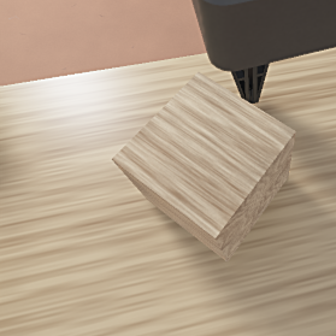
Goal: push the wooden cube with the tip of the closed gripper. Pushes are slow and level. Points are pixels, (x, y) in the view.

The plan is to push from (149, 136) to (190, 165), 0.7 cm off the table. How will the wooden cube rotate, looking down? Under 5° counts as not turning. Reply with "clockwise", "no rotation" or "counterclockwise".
no rotation
